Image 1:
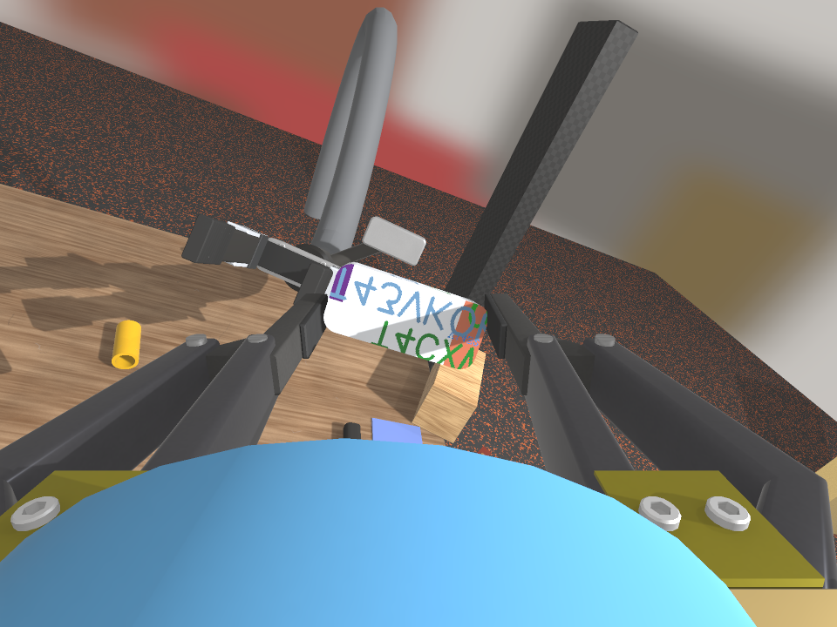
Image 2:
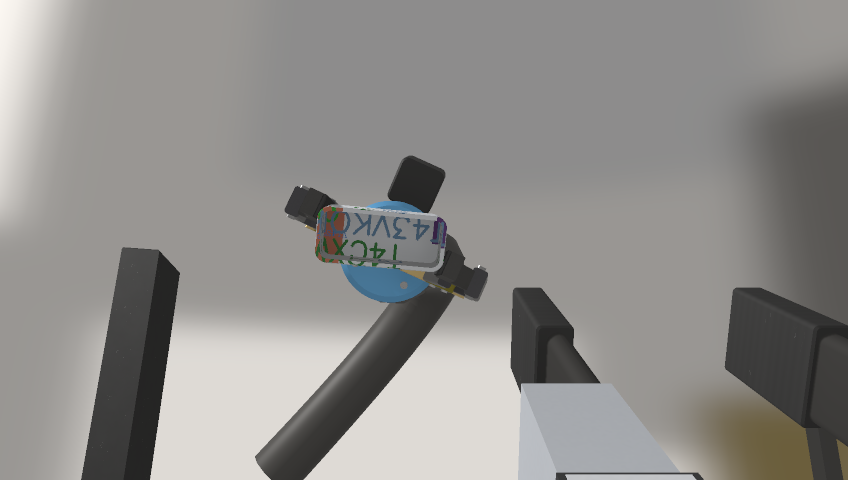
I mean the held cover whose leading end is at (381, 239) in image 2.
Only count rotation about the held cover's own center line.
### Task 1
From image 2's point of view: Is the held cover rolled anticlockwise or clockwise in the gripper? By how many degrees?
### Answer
Anticlockwise, 19°

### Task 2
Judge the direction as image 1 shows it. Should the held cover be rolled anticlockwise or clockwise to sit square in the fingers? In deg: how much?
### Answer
Anticlockwise, 19°
